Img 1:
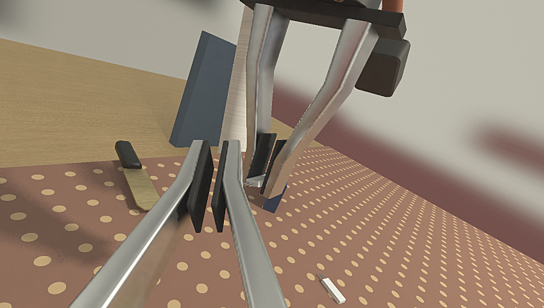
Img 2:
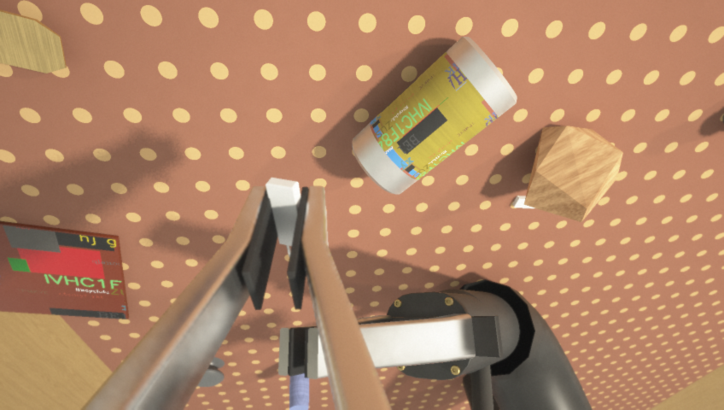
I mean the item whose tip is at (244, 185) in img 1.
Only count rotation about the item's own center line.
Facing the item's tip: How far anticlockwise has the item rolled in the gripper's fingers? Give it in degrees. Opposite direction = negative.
16

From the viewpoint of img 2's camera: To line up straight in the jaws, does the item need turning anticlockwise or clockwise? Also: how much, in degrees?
16° anticlockwise

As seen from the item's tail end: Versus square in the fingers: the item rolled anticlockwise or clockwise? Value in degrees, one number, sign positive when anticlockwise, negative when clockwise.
-16

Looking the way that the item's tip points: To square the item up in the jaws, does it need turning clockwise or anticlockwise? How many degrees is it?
16° anticlockwise
